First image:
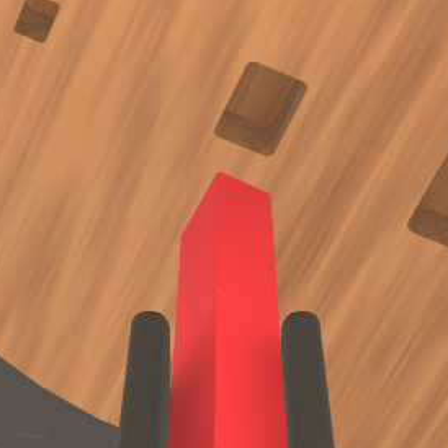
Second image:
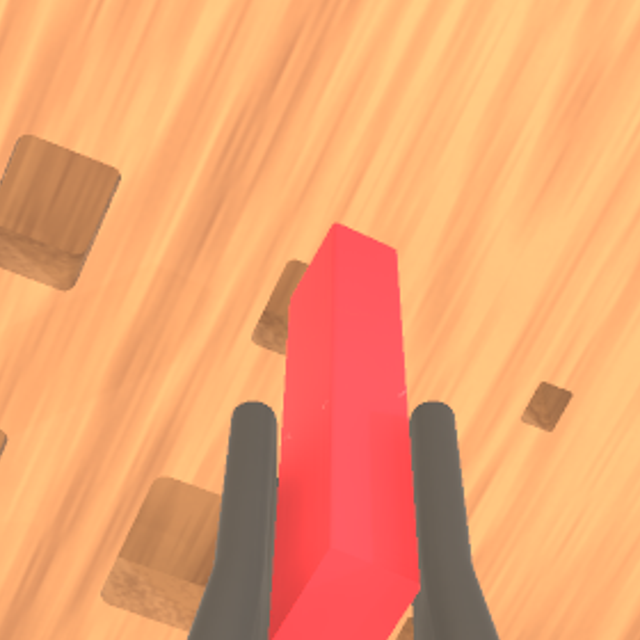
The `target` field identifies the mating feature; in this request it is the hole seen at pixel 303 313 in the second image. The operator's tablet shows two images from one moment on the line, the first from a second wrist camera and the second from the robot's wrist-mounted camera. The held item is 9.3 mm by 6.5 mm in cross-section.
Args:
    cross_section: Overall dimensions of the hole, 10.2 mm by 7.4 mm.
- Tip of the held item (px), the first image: [225, 216]
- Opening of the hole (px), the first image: [260, 109]
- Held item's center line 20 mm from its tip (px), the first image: [225, 324]
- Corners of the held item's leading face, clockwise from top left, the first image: [218, 170], [272, 195], [232, 261], [179, 238]
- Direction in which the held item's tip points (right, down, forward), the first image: [0.00, -0.36, 0.93]
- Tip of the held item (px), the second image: [343, 276]
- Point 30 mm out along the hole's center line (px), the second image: [299, 502]
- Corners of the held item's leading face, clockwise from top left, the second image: [334, 221], [398, 250], [351, 330], [288, 302]
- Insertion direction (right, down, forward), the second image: [-0.02, -0.34, 0.94]
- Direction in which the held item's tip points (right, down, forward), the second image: [0.00, -0.36, 0.93]
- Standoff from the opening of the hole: 8.7 mm
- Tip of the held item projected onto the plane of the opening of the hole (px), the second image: [341, 233]
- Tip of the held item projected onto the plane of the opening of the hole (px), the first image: [226, 177]

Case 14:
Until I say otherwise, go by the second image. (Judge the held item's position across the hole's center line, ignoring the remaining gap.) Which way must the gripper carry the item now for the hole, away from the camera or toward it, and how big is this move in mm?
Away from the camera, 8.6 mm.

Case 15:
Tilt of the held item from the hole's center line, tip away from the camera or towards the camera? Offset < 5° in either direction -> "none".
none

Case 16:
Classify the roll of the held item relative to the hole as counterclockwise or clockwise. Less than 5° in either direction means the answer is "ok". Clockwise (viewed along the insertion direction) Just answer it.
ok

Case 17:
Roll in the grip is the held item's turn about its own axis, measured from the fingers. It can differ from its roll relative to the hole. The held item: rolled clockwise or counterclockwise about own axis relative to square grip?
Clockwise

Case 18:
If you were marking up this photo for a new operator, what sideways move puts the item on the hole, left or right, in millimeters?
Left, 3.7 mm

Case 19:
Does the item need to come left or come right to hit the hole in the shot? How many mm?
Left, 3.7 mm

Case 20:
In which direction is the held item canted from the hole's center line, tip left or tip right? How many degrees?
Right, 1°

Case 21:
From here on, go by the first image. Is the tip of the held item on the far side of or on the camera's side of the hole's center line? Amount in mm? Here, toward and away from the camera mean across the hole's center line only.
Far side, 8.6 mm

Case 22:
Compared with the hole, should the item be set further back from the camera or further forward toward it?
Further forward

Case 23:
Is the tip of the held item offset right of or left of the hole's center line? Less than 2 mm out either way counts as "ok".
Left

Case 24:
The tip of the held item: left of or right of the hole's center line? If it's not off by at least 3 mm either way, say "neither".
Left
